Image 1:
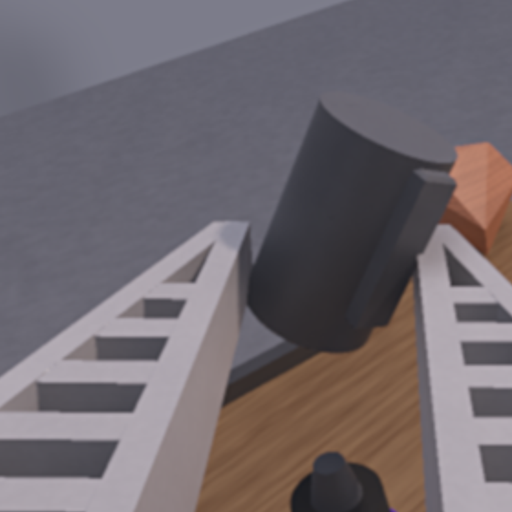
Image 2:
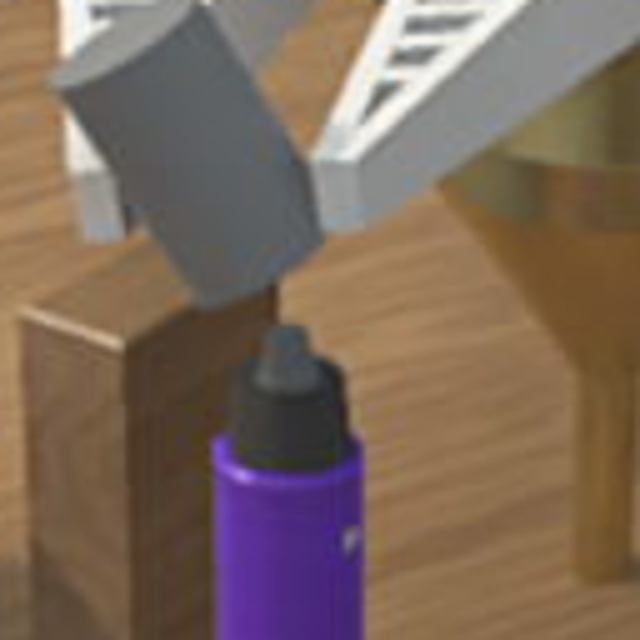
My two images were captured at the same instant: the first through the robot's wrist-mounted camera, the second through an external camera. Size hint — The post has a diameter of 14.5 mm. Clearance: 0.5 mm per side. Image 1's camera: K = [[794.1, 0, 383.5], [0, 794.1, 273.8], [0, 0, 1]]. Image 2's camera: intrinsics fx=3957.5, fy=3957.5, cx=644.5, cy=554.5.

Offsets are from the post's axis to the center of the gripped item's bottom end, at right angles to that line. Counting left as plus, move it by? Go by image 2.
-2.3 mm
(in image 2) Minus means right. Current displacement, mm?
2.3 mm
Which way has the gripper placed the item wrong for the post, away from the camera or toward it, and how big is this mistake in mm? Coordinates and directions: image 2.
Toward the camera, 13.3 mm.
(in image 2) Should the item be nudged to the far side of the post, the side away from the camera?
Yes
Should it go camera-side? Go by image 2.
No.
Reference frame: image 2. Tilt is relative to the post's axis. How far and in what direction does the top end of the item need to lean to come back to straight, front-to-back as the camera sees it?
5.9° toward the camera
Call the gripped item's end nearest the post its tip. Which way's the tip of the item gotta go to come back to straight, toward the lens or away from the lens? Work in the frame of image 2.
Away
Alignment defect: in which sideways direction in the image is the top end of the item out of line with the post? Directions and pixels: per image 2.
Left
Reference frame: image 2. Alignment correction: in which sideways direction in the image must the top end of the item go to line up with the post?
Right
